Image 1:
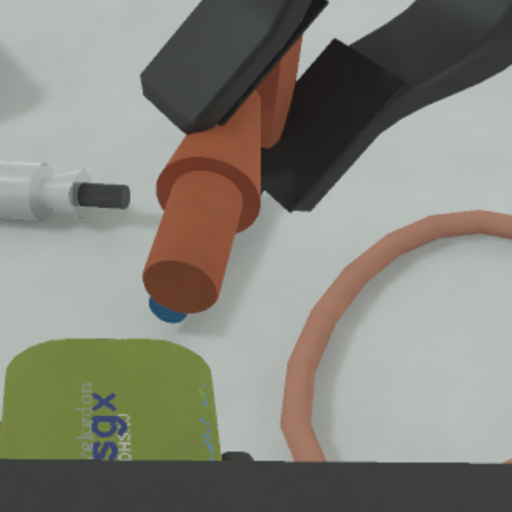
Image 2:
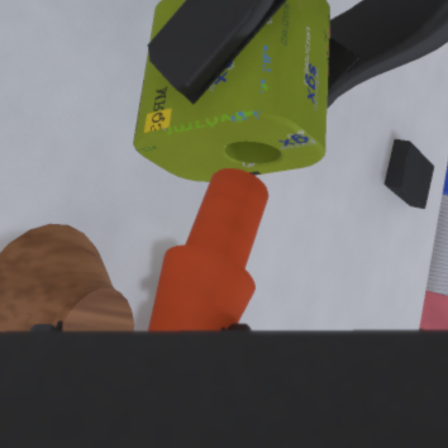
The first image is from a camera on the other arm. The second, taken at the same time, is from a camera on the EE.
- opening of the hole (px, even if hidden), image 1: [87, 399]
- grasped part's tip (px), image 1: [179, 287]
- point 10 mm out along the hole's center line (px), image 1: [87, 330]
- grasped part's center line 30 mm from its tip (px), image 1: [225, 139]
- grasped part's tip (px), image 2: [240, 186]
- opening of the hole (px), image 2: [252, 154]
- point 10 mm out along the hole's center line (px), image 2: [248, 204]
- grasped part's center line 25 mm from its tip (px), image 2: [191, 320]
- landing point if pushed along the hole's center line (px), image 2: [245, 122]
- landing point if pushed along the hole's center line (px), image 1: [187, 369]
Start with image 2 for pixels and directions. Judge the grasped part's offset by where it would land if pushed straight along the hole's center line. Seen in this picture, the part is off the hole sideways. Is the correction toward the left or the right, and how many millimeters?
Toward the right, 2 mm
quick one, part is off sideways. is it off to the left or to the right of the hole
to the left
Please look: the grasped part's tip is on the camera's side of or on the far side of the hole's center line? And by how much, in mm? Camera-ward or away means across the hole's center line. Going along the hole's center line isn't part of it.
camera's side, 13 mm
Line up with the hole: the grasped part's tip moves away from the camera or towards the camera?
away
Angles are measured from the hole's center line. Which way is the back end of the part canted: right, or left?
It's canted left.
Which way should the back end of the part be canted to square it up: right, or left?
It should be canted right.
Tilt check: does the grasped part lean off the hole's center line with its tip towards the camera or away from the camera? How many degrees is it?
away, 13°
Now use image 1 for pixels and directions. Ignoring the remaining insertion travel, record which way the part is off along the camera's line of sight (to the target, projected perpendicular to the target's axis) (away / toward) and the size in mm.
Toward, 6 mm
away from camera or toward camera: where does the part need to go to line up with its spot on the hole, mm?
away from camera, 6 mm
